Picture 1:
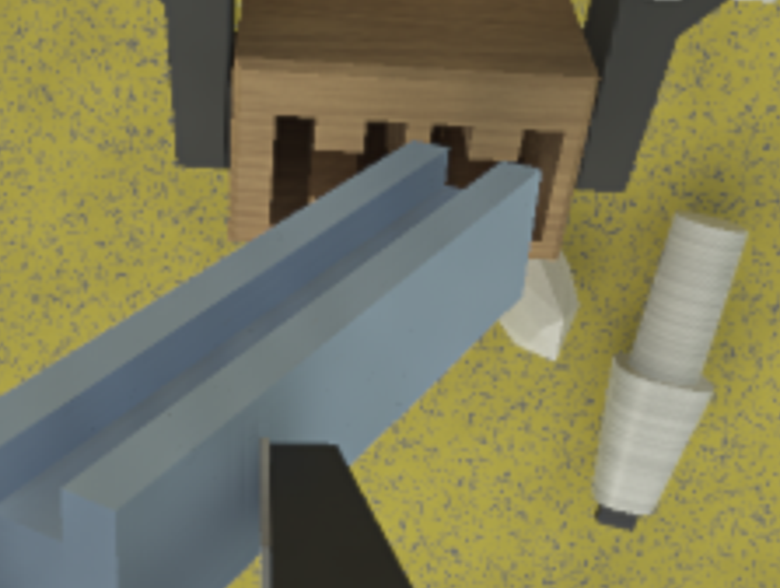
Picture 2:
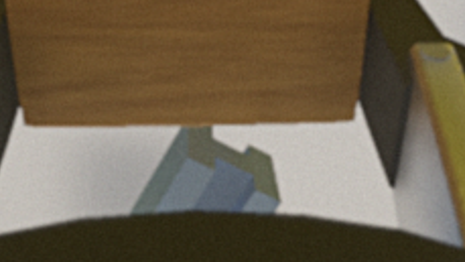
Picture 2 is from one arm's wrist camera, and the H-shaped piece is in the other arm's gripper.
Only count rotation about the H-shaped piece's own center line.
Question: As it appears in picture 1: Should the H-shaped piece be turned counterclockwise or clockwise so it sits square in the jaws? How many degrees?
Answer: counterclockwise, 3 degrees
